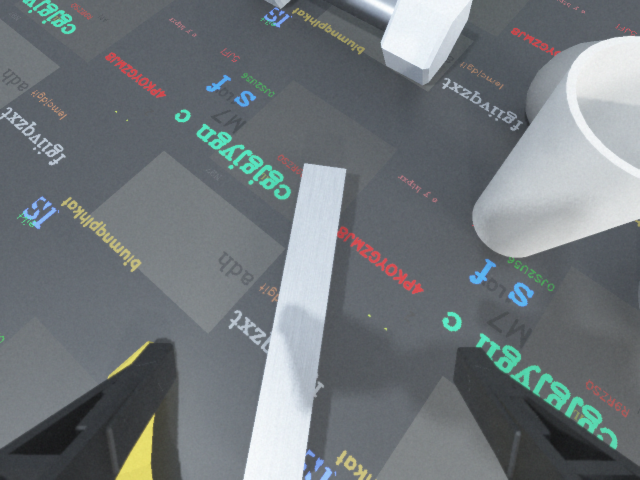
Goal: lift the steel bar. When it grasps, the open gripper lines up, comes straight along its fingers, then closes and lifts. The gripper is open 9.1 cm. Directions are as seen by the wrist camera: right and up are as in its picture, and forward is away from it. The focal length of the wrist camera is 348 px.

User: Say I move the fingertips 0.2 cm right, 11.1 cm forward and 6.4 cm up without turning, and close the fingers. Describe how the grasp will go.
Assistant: It swings in the fingers, since they grip too far from its center of mass.

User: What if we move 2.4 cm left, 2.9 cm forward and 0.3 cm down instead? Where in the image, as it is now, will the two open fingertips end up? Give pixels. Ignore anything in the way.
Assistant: (146, 344) and (369, 347)

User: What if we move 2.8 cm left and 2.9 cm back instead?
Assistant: (9, 403) and (386, 407)
